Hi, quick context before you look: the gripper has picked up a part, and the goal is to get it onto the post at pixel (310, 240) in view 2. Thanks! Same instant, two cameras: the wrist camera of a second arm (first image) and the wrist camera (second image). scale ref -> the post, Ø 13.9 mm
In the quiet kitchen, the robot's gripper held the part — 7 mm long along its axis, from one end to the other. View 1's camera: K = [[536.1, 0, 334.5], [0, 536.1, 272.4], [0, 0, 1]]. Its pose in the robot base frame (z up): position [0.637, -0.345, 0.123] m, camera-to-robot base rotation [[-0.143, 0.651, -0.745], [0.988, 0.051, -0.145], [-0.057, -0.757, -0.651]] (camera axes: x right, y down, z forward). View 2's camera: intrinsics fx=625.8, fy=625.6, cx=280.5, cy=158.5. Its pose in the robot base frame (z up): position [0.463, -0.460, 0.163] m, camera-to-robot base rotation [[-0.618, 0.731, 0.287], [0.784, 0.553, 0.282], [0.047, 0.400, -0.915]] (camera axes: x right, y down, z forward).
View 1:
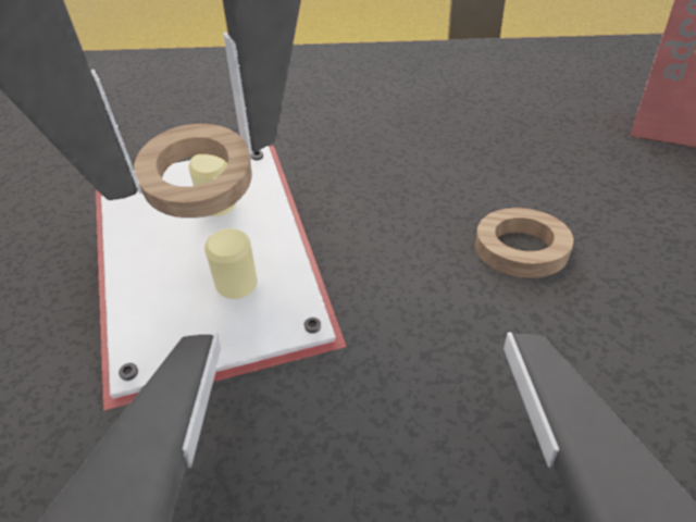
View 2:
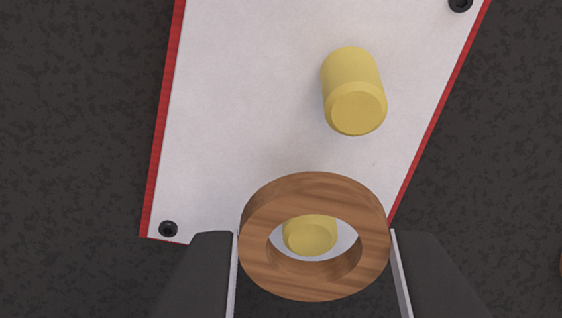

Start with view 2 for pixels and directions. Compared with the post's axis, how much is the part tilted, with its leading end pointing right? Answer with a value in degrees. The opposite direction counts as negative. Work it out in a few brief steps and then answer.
Leading end at x=313, y=228
10 mm back along its center line: x=314, y=261
If it were straight, that would be at x=315, y=260
The difference has a component of 1.0 px left
At about 4.89 px/mm, that's 1.0 / 4.89 = 0.2 mm
Its tail end leans asin(0.2 / 10) = 1° that way, so its leading end points right
=> 1

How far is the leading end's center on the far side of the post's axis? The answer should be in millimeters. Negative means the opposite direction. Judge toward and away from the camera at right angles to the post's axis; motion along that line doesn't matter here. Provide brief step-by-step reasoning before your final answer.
View 2: leading end at x=313, y=228, post at x=310, y=240
View 1: leading end at x=197, y=178, post at x=226, y=242
Let g be the gap along the axis, d the offset away from view 2's camera, and s the offset to the right in view 2
s ≈ 0.8 mm
In view 2 it looks -2.6 mm out along the axis: 0.67 g + 0.74 d = -2.6
In view 1 it looks 19.8 mm out along the axis: 0.68 g - 0.7 d + 0.23 s = 19.8
Solving: g = 13.1 mm, d = -15.3 mm
=> -15.3

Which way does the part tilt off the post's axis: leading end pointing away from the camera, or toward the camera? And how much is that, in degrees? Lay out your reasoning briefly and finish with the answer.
If it were straight, the part would be seen about 41° from end-on
It's seen about 43° from end-on
Its tail end leans 43 - 41 = 2° away from the camera, so its leading end points toward the camera
=> Toward, 2°

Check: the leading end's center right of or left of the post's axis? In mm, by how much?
Right, 0.8 mm
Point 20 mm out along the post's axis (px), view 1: x=215, y=191
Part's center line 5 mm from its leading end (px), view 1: x=193, y=165
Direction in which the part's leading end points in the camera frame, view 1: [0.00, 0.59, 0.81]
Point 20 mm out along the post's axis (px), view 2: x=313, y=301
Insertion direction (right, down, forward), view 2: [0.00, -0.57, 0.82]
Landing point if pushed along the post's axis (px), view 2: x=310, y=191
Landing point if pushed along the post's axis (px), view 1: x=206, y=210
